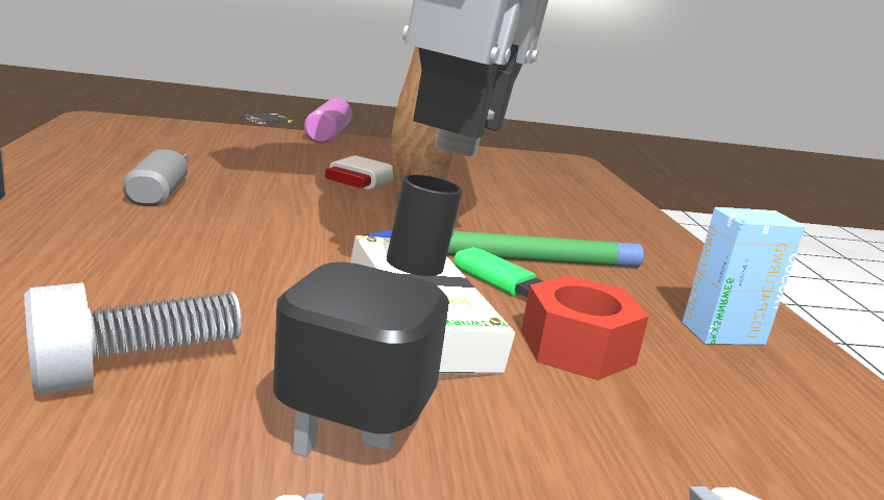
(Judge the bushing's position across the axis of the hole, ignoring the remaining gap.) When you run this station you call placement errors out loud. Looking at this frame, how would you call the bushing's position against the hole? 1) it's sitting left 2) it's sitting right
2
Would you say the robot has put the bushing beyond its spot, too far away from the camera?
No
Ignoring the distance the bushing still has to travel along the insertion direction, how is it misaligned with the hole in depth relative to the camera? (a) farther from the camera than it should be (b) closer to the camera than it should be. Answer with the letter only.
b
